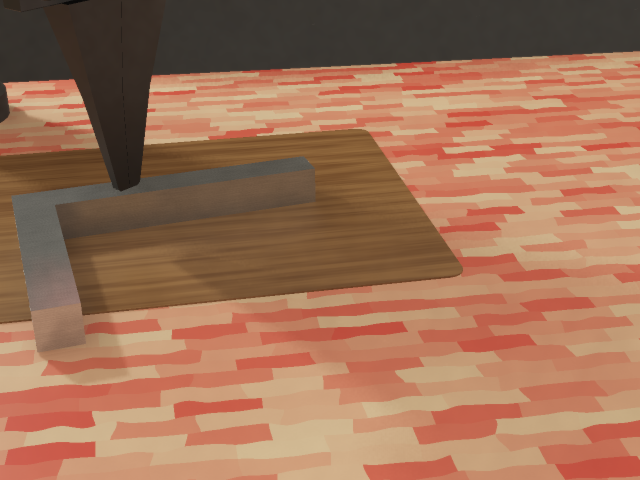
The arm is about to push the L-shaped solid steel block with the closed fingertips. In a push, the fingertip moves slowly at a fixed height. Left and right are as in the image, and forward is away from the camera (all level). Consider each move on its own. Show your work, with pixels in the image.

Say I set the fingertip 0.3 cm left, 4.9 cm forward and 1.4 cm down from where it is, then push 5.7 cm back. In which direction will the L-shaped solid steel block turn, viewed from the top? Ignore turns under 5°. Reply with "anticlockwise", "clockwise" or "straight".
Center of mass: (123, 225)
Path: (138, 176) to (120, 217)
Looking along the push, its line passes 0.1 cm right of the center of mass.
That leaves almost no lever to turn it.
Answer: straight

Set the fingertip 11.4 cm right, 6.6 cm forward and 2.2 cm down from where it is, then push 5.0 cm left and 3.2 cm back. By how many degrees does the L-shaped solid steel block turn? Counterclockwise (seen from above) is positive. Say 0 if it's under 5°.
Center of mass: (123, 225)
Path: (342, 176) to (253, 198)
Looking along the push, its line passes 0.1 cm right of the center of mass.
That leaves almost no lever to turn it.
Answer: 0
